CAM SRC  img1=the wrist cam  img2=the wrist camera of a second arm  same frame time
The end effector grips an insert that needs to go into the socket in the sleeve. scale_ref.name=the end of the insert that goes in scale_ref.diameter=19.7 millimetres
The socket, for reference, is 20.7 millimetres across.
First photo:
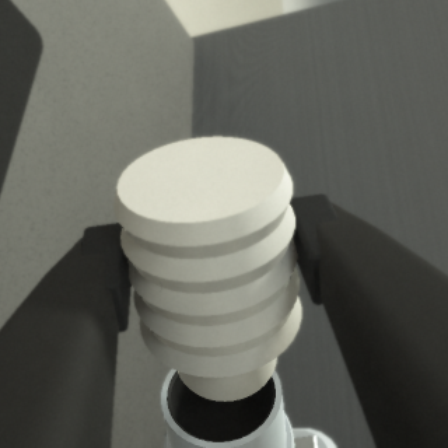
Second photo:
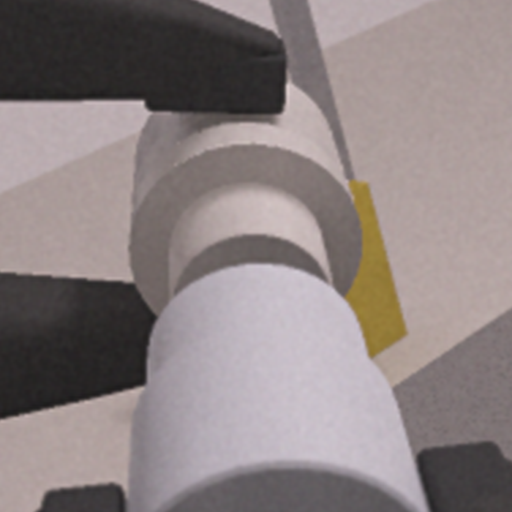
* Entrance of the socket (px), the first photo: (220, 391)
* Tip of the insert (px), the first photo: (226, 359)
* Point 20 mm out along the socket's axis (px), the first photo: (208, 314)
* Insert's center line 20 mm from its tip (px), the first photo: (214, 278)
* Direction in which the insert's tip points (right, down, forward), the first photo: [0.14, 0.91, 0.39]
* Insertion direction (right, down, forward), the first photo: [0.14, 0.91, 0.39]
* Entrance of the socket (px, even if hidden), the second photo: (255, 357)
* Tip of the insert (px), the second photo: (252, 303)
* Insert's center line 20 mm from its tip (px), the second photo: (242, 224)
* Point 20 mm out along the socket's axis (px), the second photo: (245, 268)
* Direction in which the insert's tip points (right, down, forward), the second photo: [0.03, 0.50, -0.86]
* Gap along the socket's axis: 8 mm
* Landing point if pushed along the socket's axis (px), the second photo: (256, 342)
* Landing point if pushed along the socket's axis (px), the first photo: (230, 389)
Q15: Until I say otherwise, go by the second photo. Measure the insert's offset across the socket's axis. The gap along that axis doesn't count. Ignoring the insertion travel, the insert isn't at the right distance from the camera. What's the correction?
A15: Move it farther from the camera.
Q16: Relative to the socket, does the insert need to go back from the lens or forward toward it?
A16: Back from the lens, 2 mm.
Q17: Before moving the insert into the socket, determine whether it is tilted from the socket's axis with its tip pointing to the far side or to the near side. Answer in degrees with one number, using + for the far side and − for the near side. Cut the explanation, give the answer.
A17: 0.0
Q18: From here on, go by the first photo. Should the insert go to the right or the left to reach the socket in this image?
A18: The left
